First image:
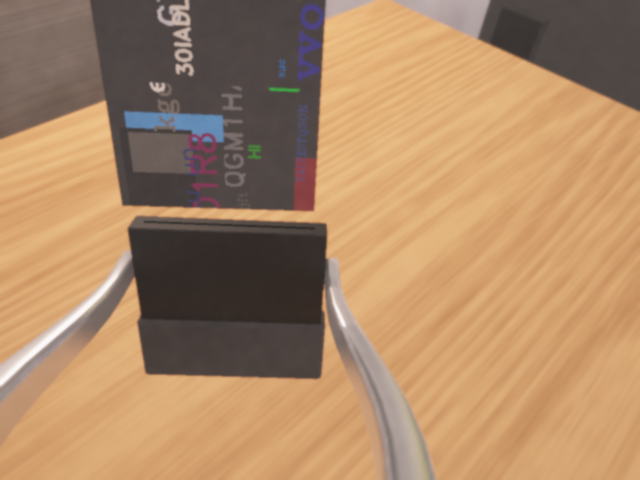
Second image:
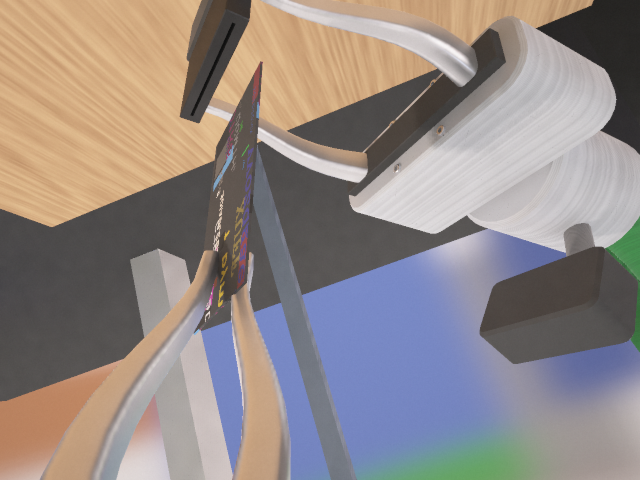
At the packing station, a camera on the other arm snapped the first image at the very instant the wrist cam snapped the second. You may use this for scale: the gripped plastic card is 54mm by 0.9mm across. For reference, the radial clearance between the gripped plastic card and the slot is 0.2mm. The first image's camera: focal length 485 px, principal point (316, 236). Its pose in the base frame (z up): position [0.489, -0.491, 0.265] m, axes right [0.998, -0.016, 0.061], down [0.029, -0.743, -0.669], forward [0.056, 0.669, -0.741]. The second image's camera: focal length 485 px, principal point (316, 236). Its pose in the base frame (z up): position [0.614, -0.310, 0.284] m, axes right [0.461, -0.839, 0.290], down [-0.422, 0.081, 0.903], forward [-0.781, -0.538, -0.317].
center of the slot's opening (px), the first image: (230, 225)
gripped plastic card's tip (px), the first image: (219, 208)
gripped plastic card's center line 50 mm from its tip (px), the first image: (210, 16)
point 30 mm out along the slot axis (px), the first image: (226, 133)
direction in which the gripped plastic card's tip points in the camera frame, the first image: [-0.05, 0.87, 0.48]
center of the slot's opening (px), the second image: (210, 74)
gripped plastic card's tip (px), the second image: (237, 108)
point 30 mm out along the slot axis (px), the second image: (202, 132)
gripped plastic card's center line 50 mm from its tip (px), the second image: (226, 215)
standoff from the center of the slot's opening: 12 mm
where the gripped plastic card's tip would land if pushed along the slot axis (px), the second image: (239, 86)
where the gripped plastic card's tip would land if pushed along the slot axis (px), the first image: (221, 244)
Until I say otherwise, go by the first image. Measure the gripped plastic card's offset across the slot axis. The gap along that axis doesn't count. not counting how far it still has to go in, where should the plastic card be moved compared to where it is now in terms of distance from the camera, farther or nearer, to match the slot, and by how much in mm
farther, 12 mm
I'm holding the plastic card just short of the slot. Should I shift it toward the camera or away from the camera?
I should shift it away from the camera.
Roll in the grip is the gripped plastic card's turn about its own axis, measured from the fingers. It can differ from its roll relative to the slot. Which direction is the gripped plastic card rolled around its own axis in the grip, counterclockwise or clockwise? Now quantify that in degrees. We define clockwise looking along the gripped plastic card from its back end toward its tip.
clockwise, 24°
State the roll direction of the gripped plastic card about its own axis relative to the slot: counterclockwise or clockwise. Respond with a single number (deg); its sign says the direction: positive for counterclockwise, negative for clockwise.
1
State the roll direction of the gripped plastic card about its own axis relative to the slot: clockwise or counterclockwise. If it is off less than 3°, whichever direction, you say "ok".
ok
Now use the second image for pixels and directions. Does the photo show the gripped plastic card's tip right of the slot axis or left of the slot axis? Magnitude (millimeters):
right, 12 mm
